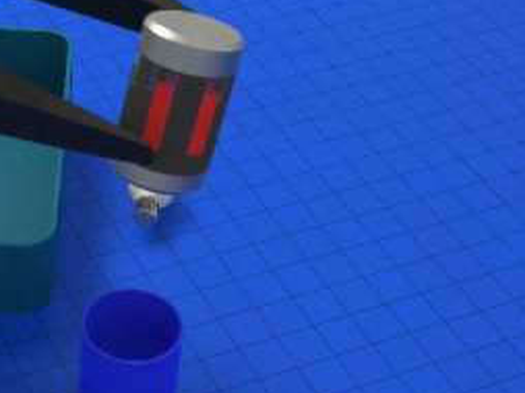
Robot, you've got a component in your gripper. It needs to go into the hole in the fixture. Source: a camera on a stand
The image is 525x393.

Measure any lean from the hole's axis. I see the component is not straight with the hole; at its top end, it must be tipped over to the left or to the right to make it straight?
It must be tipped to the left.
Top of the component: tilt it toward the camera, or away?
Toward
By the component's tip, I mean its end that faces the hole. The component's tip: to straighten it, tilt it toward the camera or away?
Away, by 17°.
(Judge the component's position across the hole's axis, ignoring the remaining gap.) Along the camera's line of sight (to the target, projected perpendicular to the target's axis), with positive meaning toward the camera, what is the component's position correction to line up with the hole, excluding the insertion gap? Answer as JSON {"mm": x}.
{"mm": 6.5}
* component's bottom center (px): (155, 175)
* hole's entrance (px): (132, 324)
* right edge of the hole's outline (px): (180, 329)
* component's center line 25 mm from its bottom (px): (172, 112)
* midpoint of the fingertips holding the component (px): (190, 99)
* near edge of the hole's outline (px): (129, 361)
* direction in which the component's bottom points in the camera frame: [-0.20, 0.86, 0.47]
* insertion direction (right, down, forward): [0.00, 0.72, 0.69]
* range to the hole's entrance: 49.2 cm
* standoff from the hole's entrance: 74.7 mm
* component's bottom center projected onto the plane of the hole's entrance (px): (142, 314)
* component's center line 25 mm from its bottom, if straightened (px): (160, 120)
